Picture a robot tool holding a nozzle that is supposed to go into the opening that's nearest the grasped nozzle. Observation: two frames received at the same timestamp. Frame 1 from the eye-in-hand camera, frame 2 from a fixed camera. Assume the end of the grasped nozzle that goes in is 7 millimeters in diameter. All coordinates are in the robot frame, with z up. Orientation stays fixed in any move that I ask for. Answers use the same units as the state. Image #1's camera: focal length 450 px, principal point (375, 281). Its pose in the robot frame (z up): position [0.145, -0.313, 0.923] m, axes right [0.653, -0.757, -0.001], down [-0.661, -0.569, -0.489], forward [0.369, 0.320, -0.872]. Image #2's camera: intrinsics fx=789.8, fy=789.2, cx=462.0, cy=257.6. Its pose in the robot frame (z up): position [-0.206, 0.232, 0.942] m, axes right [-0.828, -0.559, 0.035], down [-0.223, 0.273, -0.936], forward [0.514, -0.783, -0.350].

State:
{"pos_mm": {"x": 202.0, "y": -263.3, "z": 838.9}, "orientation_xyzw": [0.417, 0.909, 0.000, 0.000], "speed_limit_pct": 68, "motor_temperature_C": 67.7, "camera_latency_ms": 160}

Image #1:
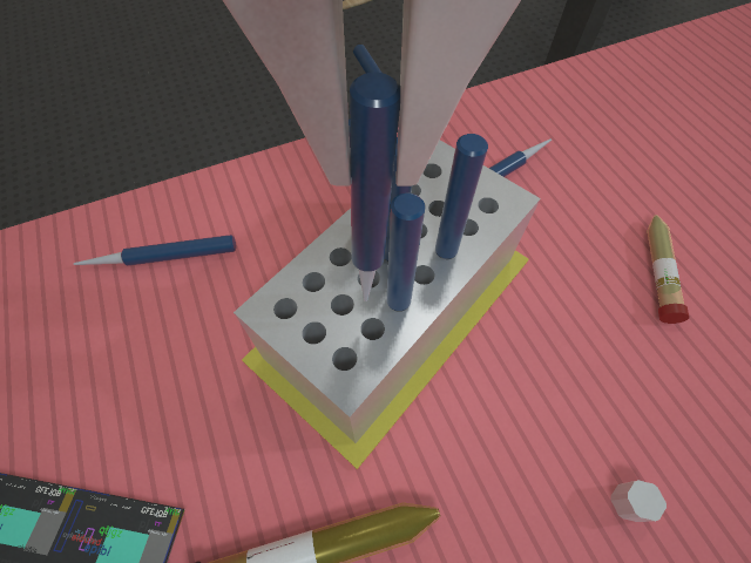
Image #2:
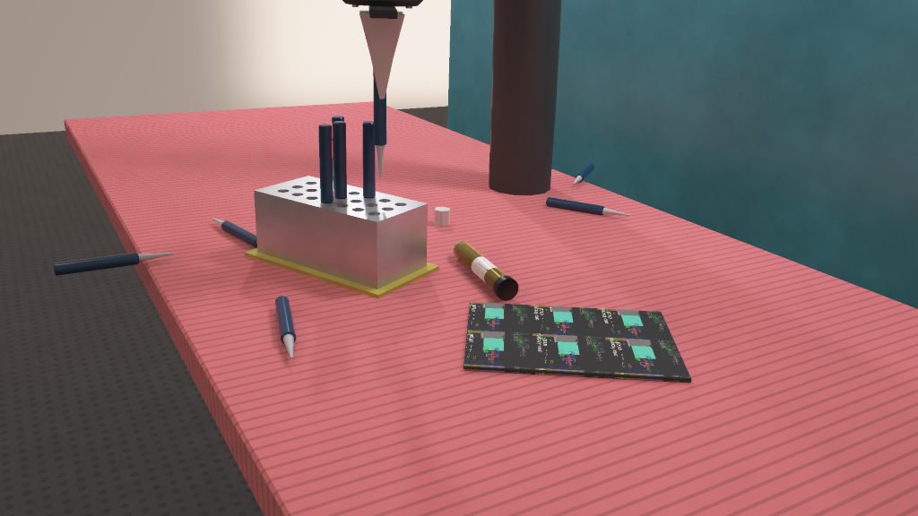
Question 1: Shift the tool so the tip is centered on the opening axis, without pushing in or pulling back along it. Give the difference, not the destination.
{"x": -1.1, "y": -4.2, "z": 0.0}
